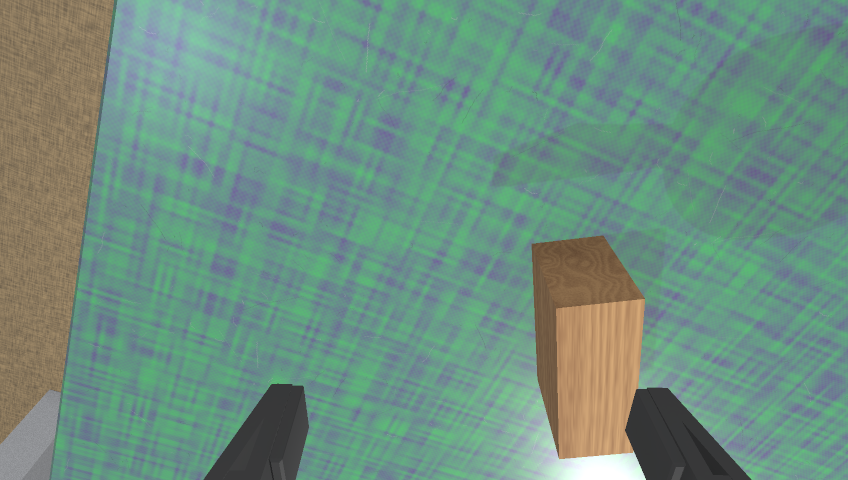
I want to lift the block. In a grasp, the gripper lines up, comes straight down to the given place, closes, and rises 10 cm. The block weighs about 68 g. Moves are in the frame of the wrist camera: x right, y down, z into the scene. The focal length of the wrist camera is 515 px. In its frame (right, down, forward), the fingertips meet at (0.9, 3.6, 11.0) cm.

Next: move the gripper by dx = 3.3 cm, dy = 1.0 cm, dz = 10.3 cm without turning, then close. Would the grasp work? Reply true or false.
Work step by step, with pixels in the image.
Open fingertips: (442, 349) and (609, 351)
Their height above the table: 2.8 cm
Way in: a finger hits the block at (628, 371).
Answer: false

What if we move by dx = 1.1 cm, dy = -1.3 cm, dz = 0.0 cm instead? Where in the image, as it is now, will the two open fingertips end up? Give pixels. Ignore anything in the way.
(357, 344) and (679, 347)

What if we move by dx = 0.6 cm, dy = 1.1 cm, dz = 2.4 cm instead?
(351, 420) and (616, 422)
